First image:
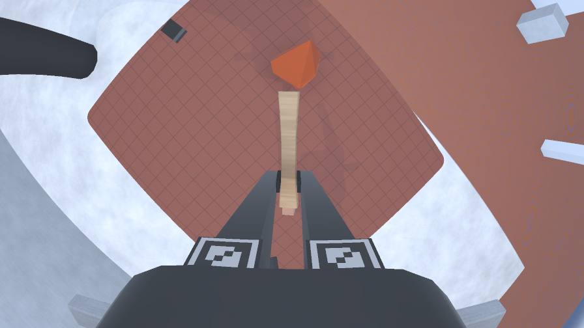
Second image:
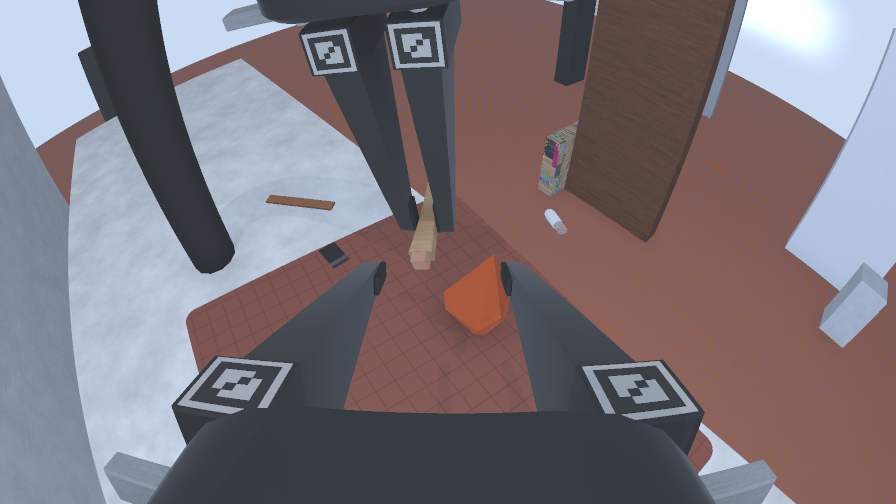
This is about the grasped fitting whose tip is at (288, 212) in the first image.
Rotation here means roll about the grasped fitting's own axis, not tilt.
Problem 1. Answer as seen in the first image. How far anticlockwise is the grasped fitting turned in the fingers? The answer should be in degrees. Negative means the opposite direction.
-9
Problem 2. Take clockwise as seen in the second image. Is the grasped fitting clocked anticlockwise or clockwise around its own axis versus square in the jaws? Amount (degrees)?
anticlockwise, 9 deg
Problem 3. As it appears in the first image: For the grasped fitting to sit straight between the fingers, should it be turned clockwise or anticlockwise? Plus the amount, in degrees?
anticlockwise, 9 deg
